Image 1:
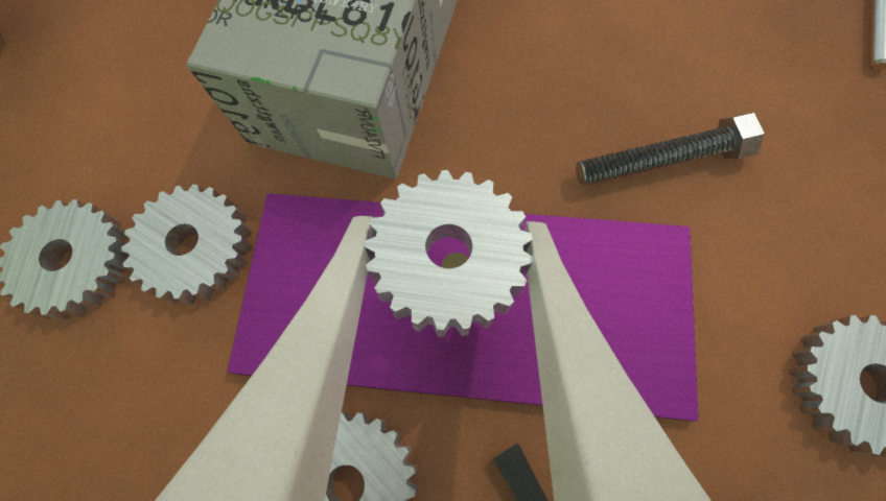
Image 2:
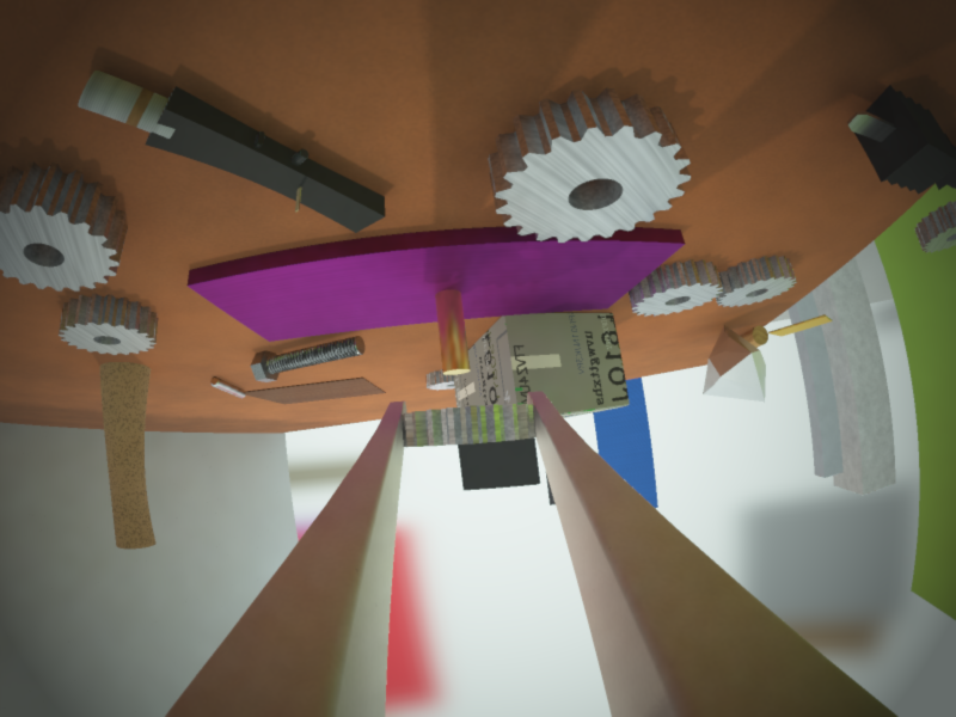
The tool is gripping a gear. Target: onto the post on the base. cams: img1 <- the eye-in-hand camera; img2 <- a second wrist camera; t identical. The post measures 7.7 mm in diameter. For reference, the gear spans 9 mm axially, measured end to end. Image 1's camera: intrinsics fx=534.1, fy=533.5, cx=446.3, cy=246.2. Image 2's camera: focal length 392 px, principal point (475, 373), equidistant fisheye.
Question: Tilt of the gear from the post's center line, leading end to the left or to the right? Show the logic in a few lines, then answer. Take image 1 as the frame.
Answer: Leading end at (448, 258)
10 mm back along its center line: (449, 243)
If it were straight, that would be at (446, 244)
The difference has a component of 2.3 px to the right
At about 4.76 px/mm, that's 2.3 / 4.76 = 0.5 mm
Its back end leans asin(0.5 / 10) = 3° that way, so its leading end points to the left
Answer: left
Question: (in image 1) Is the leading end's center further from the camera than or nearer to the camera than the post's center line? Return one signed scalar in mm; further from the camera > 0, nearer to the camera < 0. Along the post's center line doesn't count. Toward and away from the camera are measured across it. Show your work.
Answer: Image 1: leading end at (448, 258), post at (456, 267)
Image 2: leading end at (467, 411), post at (456, 372)
Let g be the gap along the axis, d the offset away from image 1's camera, and s the offset to the right in image 1
s ≈ -1.8 mm
In image 1 it looks 2.1 mm out along the axis: 0.28 g + 0.96 d + 0.02 s = 2.1
In image 2 it looks 10.9 mm out along the axis: 0.98 g + 0.17 d + 0.02 s = 10.9
Solving: g = 11.3 mm, d = -1.1 mm
Answer: -1.1
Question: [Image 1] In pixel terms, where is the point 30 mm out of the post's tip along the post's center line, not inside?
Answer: (453, 224)
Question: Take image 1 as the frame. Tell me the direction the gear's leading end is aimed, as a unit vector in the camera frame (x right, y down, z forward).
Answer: [-0.01, 0.33, 0.95]
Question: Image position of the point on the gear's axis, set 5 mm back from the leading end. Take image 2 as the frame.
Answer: (468, 429)
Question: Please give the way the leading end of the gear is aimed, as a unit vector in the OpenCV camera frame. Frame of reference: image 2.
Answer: [-0.08, -0.98, 0.16]
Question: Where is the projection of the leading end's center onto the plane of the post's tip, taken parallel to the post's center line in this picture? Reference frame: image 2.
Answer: (462, 370)
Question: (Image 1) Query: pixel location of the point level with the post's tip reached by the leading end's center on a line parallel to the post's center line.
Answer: (450, 271)
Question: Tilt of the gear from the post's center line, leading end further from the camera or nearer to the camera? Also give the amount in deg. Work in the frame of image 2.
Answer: 1 degree nearer
